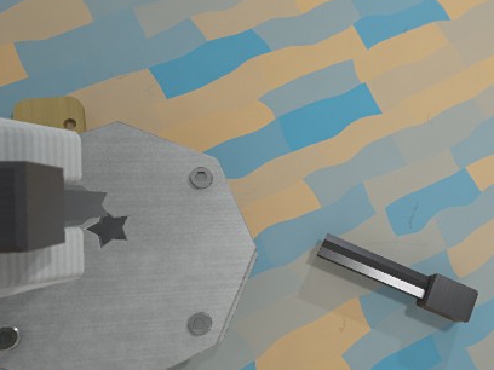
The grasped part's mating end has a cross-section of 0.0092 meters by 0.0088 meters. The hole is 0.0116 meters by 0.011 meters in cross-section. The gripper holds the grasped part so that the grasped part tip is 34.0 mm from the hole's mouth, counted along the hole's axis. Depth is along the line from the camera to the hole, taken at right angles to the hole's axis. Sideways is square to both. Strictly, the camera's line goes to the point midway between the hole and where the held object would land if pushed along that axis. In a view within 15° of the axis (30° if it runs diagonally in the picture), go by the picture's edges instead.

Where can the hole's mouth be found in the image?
x=108, y=228
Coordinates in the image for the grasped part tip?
x=89, y=204
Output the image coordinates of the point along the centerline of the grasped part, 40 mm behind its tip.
x=25, y=206
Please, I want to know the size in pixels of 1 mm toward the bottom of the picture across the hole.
3.6
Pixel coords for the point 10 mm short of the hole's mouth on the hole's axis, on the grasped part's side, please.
x=98, y=222
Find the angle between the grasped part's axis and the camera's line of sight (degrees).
13 degrees
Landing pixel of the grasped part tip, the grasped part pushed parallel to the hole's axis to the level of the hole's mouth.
x=124, y=226
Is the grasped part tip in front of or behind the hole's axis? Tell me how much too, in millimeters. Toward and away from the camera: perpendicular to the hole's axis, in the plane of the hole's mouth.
in front, 3 mm
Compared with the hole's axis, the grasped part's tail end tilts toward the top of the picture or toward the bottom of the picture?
down
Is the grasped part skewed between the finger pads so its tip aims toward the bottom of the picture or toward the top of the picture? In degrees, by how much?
0 degrees
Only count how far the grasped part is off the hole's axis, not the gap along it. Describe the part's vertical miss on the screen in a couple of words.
Too far up
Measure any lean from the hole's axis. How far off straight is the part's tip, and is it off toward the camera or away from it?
9°, away from the camera
